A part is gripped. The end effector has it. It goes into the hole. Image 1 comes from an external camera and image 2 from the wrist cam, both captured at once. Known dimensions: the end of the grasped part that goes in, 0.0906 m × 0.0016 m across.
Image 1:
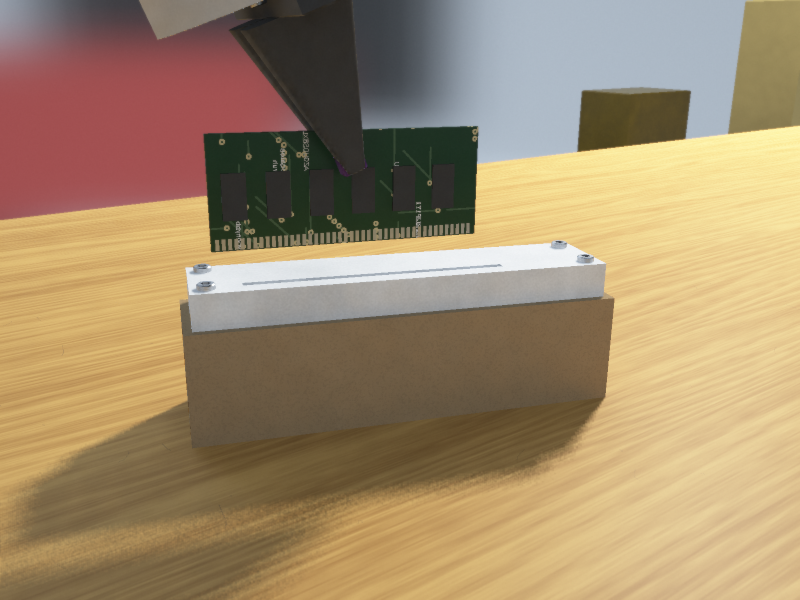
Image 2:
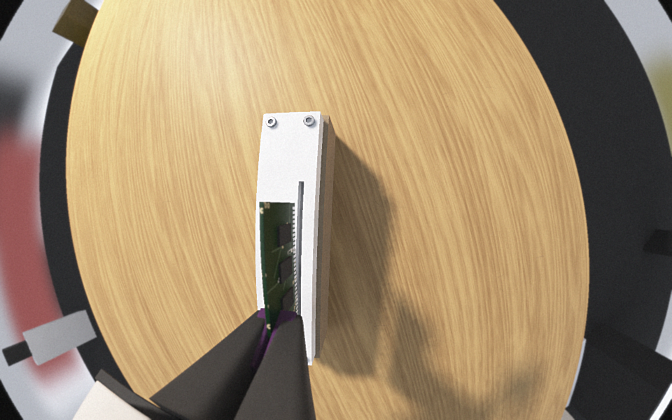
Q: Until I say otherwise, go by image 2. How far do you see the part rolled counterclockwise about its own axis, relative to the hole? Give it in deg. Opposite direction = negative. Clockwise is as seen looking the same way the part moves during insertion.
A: 3
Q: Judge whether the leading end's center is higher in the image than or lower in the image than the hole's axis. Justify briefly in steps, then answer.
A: Leading end at x=295, y=296, hole at x=298, y=269
Gap along the axis ≈ 12.5 mm
Pushed straight in, it lands at x=301, y=287
Its miss has a component of 18.4 px down in the image
Scale that way ≈ 1.77 px/mm
Offset = 18.4 / 1.77 = 10.4 mm
=> lower
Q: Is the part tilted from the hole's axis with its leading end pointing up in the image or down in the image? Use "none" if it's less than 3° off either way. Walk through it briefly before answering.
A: Leading end at x=295, y=296
30 mm back along its center line: x=275, y=324
If it were straight, that would be at x=275, y=324
The difference has a component of 0.2 px up in the image
At about 2.28 px/mm, that's 0.2 / 2.28 = 0.1 mm
Its rear end leans asin(0.1 / 30) = 0° that way
=> none
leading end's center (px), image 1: x=348, y=242
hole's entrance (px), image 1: x=377, y=274
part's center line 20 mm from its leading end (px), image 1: x=348, y=182
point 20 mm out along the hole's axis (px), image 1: x=377, y=217
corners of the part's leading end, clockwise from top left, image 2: x=291, y=207, x=295, y=207, x=302, y=364, x=299, y=364
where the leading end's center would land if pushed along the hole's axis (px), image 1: x=349, y=278
